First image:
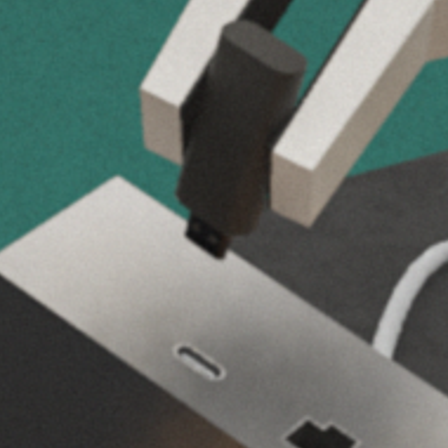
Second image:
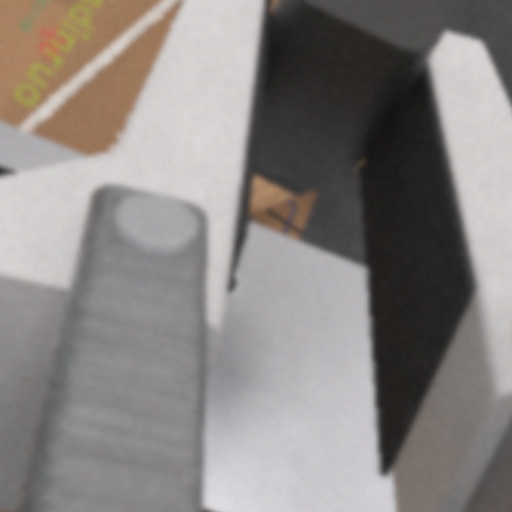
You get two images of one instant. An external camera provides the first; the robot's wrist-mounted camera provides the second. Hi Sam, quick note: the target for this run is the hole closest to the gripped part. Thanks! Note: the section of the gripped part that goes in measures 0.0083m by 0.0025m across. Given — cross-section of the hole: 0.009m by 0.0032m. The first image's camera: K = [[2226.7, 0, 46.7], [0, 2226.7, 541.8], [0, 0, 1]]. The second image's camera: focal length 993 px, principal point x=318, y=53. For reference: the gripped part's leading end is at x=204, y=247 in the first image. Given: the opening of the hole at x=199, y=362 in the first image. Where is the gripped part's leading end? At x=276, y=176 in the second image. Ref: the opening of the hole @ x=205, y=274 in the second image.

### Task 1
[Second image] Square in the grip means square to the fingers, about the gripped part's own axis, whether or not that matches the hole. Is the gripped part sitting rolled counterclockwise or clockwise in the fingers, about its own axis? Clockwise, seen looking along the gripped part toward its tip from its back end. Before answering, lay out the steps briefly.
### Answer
Across its tip, its midline runs from x=244, y=161 to x=307, y=192
Square in the fingers, that would run from x=242, y=168 to x=310, y=185
So it's rolled about 13° clockwise
So: clockwise
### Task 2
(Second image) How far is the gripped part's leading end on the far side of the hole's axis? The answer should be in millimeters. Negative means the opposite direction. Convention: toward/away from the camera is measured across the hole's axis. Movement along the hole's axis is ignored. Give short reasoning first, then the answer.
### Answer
The second image: tip at x=276, y=176, hole at x=205, y=274
The first image: tip at x=204, y=247, hole at x=199, y=362
Let g be the gap along the axis, d the offset away from the second image's camera, and s the offset to the right in the second image
s ≈ 3.5 mm
In the second image it looks 13.1 mm out along the axis: 0.41 g + 0.91 d - 0.03 s = 13.1
In the first image it looks 17.6 mm out along the axis: 0.75 g - 0.6 d + 0.29 s = 17.6
Solving: g = 24.8 mm, d = 3.3 mm
So: 3.3
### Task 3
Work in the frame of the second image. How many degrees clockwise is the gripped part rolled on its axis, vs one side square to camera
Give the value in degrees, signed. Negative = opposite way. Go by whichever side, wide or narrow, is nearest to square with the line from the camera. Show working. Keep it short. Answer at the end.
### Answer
Across its tip, its midline runs from x=244, y=161 to x=307, y=192
Square to the camera, that would run from x=245, y=160 to x=307, y=193
So it's rolled about 2° counterclockwise
So: -2
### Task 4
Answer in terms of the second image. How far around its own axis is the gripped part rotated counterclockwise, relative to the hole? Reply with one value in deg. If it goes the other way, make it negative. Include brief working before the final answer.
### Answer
Across its tip, its midline runs from x=244, y=161 to x=307, y=192
Matched to the hole, that would run from x=243, y=163 to x=308, y=190
So it's rolled about 4° clockwise
So: -4
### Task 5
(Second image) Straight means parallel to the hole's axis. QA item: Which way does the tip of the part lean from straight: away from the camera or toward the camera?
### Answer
The tip leans 3° away from the camera.
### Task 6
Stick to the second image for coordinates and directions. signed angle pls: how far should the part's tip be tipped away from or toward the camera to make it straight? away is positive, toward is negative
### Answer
-3°
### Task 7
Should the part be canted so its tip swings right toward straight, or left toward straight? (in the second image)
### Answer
Right
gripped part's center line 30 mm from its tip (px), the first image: x=251, y=88
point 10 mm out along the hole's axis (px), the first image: x=212, y=318
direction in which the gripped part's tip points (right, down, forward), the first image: [-0.19, 0.70, 0.69]
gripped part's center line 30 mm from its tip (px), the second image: x=346, y=40
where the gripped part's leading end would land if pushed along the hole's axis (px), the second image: x=238, y=263
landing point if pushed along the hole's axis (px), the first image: x=171, y=359
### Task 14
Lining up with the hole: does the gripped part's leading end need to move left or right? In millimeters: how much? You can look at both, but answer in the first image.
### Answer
right, 4.6 mm
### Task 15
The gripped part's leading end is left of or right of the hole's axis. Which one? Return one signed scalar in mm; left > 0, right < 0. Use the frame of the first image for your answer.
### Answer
4.6
